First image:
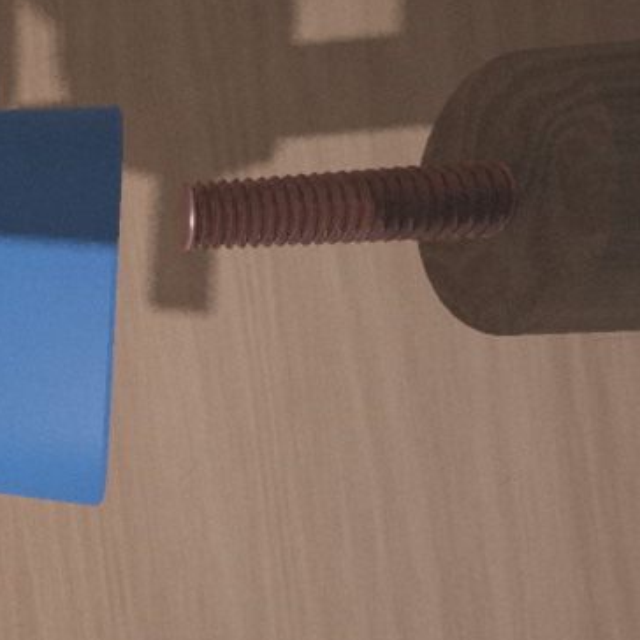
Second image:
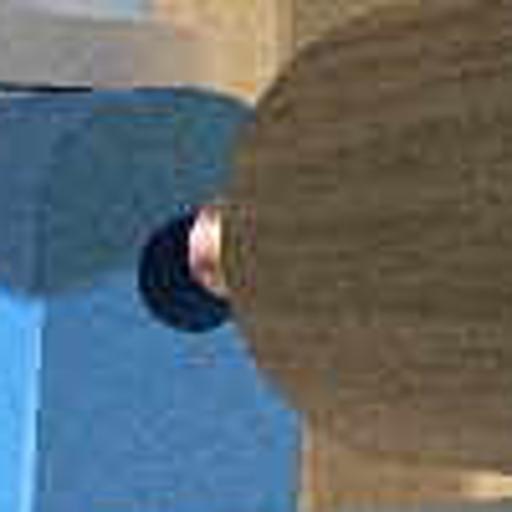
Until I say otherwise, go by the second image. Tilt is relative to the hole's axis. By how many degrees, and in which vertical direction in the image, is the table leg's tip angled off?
5° down

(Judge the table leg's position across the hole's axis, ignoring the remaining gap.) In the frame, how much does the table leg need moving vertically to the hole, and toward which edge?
1.7 mm, toward the bottom edge
